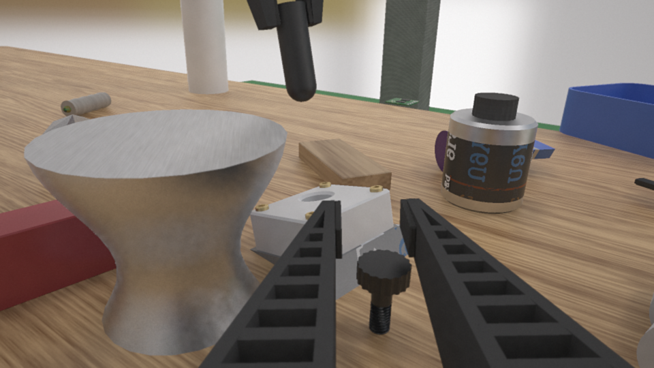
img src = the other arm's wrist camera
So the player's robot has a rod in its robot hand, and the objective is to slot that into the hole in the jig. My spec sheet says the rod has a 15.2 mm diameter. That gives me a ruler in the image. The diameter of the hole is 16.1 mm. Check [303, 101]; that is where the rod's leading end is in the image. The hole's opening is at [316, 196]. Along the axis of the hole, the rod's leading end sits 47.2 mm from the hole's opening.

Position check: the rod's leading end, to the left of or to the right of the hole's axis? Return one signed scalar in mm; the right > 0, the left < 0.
+0.9

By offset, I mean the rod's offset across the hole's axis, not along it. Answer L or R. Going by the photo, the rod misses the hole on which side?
R

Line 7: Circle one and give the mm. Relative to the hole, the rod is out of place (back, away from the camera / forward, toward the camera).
Back, away from the camera, 5.2 mm

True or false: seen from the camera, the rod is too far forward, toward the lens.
False

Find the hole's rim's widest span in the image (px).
32

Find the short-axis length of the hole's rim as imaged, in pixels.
8

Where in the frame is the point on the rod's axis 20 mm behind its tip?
[297, 60]

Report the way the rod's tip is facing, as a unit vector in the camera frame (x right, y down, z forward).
[0.14, 0.97, 0.21]

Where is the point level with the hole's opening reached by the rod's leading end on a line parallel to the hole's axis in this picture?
[317, 193]

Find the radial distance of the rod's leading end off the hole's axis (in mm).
5.3
